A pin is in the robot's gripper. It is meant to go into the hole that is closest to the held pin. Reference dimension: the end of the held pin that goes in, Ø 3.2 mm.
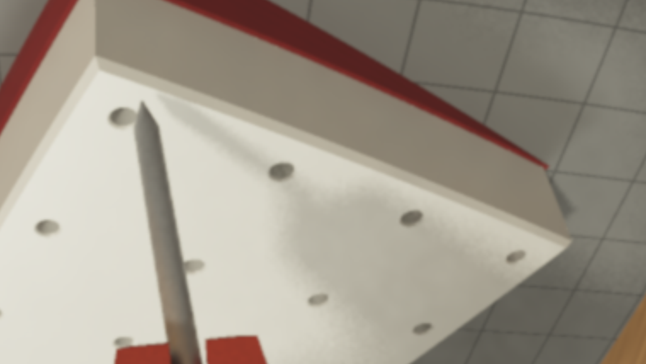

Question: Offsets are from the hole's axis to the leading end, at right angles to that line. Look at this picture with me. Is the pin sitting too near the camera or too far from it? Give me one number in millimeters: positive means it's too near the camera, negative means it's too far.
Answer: +6.3 mm

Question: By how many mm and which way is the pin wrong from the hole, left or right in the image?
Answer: 2.4 mm right

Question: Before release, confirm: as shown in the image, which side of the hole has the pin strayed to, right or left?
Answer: Right

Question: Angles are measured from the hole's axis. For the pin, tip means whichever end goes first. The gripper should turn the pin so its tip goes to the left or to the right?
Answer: So the tip goes to the right.

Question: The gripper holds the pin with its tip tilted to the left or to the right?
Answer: The tip is tilted to the left.
